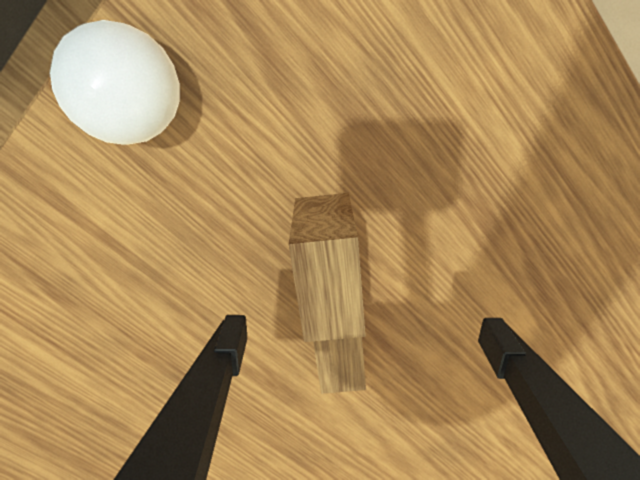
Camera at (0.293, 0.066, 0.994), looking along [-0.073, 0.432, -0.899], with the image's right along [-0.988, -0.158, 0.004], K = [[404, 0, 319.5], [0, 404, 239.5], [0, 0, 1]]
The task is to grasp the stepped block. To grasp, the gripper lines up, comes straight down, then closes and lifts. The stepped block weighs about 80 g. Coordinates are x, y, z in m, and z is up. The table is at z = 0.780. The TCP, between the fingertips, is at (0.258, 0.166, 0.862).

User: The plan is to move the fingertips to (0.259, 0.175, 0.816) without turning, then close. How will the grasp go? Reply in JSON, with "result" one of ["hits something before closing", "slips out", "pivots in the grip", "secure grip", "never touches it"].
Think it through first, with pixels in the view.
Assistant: Open fingertips: (256, 284) and (438, 287)
Their height above the table: 0.036 m
Way in: clear.
The fingers overlap it by 0.022 m from their tips.
Width at the pads: 0.030 m
Once gripped, the pads press on it head-on.
Weight: about 80 g
Center of mass: (331, 287), 0.010 m horizontally from the middle of where it's gripped
The pads can hold that.
Answer: {"result": "secure grip"}

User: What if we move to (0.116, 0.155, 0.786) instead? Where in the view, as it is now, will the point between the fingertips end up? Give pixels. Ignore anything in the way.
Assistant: (590, 261)

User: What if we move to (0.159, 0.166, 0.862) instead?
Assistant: (592, 357)
